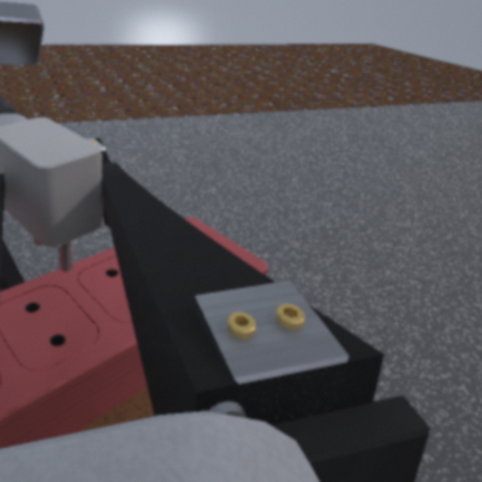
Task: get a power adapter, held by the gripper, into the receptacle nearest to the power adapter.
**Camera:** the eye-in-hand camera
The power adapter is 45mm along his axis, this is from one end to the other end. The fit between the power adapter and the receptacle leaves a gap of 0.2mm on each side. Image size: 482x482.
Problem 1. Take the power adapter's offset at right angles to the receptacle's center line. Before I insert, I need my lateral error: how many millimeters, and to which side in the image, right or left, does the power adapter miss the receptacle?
3.0 mm, right

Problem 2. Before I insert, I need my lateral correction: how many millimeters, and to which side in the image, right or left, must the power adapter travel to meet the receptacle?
3.0 mm, left

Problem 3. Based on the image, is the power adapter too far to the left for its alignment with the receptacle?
No

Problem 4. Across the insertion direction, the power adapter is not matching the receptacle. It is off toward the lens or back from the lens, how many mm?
Back from the lens, 7.8 mm.

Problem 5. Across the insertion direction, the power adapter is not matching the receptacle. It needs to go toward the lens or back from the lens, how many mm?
Toward the lens, 7.8 mm.

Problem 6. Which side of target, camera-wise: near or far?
Far.

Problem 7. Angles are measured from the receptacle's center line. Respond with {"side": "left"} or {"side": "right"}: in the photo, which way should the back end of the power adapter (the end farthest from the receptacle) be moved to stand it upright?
{"side": "right"}

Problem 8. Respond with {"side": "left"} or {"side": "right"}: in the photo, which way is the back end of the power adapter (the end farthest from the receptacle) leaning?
{"side": "left"}

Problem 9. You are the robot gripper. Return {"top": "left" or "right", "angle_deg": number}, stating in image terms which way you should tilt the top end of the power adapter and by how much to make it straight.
{"top": "right", "angle_deg": 3}

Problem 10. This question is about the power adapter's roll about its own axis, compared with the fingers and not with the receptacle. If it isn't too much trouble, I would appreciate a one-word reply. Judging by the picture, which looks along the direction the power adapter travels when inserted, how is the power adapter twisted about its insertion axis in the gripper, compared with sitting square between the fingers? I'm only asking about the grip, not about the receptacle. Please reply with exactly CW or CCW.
CCW

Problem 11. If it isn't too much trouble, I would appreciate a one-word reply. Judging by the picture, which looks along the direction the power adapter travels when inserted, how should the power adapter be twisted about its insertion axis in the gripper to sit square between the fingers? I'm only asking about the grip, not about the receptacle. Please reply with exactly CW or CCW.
CW

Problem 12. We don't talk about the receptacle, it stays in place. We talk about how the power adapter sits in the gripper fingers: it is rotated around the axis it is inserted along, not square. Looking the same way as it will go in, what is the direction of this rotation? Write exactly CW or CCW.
CCW
